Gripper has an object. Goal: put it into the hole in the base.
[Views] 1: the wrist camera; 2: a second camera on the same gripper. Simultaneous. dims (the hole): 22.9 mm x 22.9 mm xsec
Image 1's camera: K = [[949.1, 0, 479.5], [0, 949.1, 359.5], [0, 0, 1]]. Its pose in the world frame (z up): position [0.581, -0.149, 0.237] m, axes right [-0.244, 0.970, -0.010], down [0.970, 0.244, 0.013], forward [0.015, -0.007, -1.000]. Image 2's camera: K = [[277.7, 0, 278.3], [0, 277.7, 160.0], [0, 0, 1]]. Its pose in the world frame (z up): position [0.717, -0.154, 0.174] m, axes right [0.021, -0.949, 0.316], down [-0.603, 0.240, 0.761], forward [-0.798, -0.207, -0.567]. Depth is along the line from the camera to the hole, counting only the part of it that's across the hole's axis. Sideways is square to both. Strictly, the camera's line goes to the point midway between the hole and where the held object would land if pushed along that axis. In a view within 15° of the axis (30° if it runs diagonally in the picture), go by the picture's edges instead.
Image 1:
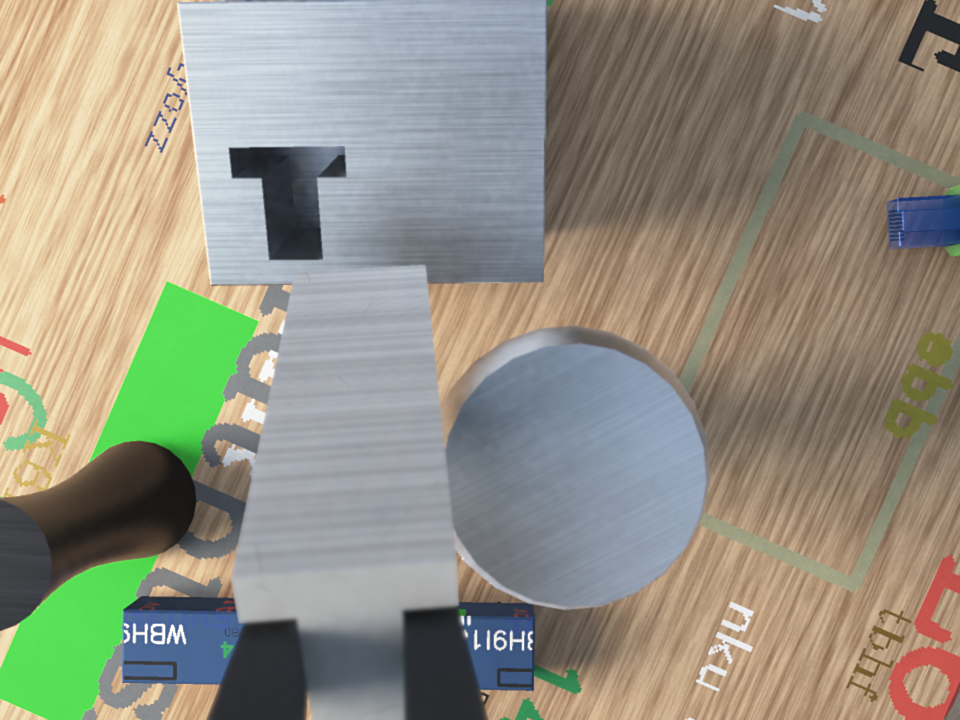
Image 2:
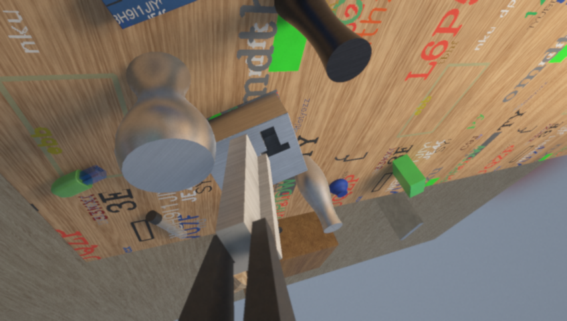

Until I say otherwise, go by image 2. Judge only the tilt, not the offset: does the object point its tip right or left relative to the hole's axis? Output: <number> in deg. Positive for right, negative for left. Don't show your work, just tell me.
6
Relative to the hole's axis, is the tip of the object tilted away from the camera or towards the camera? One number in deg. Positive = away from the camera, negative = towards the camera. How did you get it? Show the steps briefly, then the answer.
Tip at (245, 152)
50 mm back along its center line: (244, 200)
If it were straight, that would be at (258, 206)
The difference has a component of 9.4 px towards the camera
At about 1.62 px/mm, that's 9.4 / 1.62 = 5.8 mm
Its rear end leans asin(5.8 / 50) = 7° that way, so its tip points away from the camera
Answer: 7
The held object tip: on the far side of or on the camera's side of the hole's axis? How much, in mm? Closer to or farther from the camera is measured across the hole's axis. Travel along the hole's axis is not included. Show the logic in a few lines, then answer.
Image 2: tip at (245, 152), hole at (271, 141)
Image 1: tip at (365, 326), hole at (291, 204)
Let g be the gap along the axis, d the offset away from image 2's camera, and s the offset to the right in image 2
s ≈ -18.7 mm
In image 2 it looks 0.0 mm out along the axis: 0.52 g + 0.85 d + 0.08 s = 0.0
In image 1 it looks 7.0 mm out along the axis: 0.28 g - 0.73 d + 0.63 s = 7.0
Solving: g = 27.6 mm, d = -15.1 mm
Answer: Camera's side, 15.1 mm
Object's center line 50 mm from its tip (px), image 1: (359, 490)
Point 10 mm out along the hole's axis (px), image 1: (281, 215)
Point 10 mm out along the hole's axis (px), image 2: (274, 148)
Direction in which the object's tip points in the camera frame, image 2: [-0.09, -0.47, 0.88]
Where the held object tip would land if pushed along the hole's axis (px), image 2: (240, 132)
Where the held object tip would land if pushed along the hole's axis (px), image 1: (381, 283)
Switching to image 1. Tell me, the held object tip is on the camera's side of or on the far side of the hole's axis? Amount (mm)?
Far side, 4.4 mm
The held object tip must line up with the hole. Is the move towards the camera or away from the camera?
Towards
